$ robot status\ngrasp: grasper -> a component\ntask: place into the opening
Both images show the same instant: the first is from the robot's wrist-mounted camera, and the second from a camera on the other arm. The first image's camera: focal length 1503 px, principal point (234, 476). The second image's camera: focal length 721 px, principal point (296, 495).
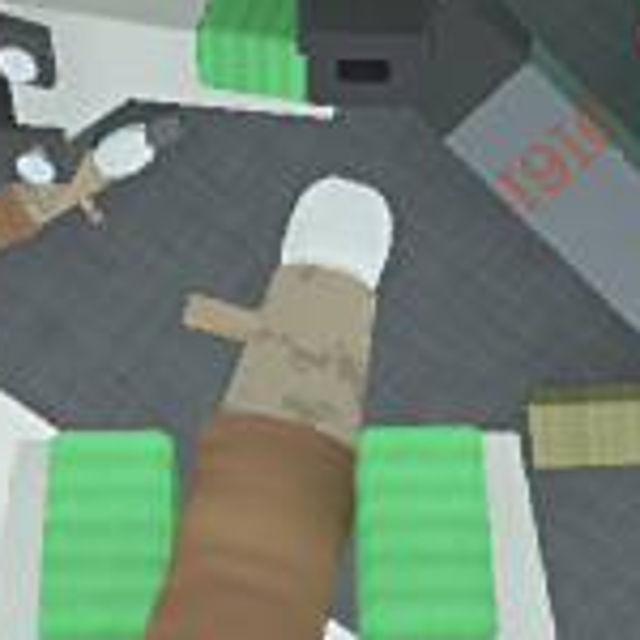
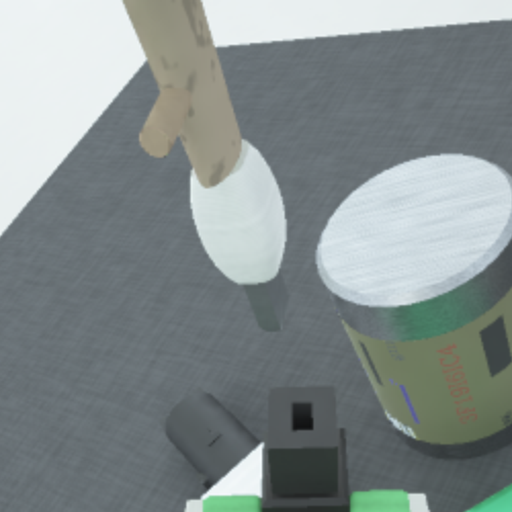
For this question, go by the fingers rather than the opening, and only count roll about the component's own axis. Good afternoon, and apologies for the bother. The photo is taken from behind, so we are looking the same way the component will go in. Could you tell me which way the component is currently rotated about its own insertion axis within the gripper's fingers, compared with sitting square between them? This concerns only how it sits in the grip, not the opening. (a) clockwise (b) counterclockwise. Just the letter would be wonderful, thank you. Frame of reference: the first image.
a
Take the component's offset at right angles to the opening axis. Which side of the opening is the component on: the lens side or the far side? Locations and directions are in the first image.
the lens side
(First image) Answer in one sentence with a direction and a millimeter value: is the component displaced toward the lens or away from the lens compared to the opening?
It is displaced 2.2 mm toward the lens.
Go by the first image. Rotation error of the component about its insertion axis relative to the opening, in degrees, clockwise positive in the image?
+12
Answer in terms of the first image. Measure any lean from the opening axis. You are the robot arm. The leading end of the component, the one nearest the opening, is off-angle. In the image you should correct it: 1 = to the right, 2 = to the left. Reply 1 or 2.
2
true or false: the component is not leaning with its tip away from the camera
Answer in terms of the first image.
false
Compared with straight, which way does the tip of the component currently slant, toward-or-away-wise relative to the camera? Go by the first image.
Away from the camera
